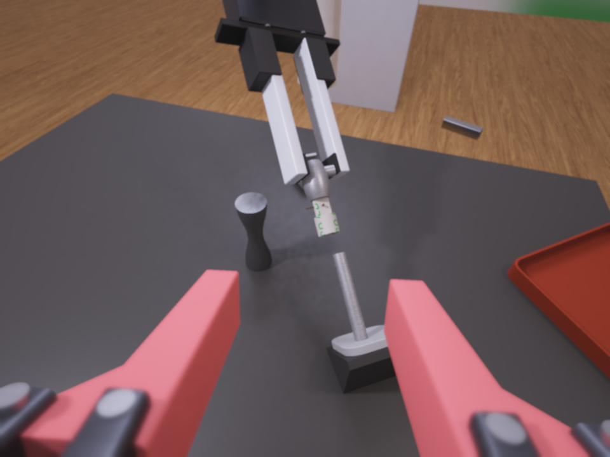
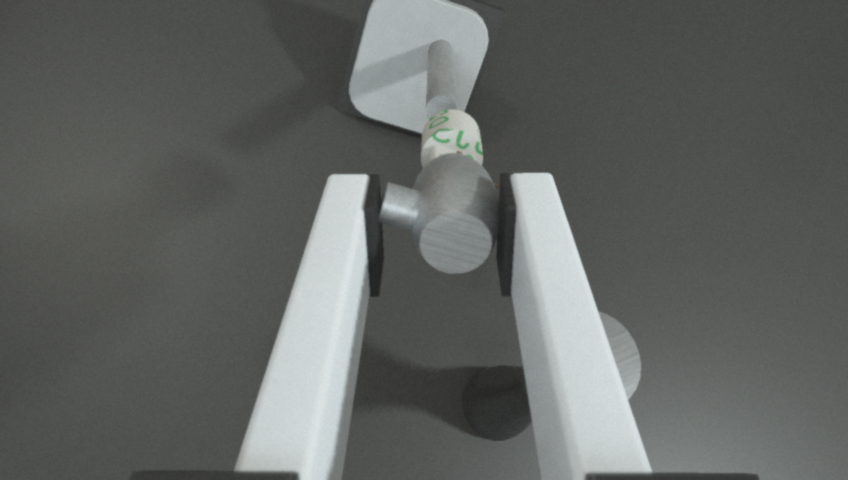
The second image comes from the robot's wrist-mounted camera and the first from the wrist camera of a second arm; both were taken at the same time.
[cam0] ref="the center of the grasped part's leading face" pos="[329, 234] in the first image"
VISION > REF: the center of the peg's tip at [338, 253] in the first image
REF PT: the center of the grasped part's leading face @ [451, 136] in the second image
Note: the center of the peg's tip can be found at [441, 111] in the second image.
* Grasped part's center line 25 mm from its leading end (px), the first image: [321, 204]
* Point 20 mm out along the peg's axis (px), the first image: [332, 228]
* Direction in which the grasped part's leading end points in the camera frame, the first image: [0.24, 0.96, -0.14]
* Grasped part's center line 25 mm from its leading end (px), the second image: [452, 173]
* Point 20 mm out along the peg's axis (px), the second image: [441, 135]
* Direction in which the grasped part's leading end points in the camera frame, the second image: [0.02, -0.52, 0.85]
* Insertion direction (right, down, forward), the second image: [0.02, -0.52, 0.85]
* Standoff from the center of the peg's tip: 0.016 m
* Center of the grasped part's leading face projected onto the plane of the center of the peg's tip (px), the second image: [450, 117]
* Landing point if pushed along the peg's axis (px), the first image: [334, 254]
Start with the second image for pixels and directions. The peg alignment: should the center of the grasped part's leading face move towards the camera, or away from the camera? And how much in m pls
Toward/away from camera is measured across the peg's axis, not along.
0.002 m towards
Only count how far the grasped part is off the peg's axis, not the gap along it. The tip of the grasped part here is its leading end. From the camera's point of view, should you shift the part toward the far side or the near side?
The near side
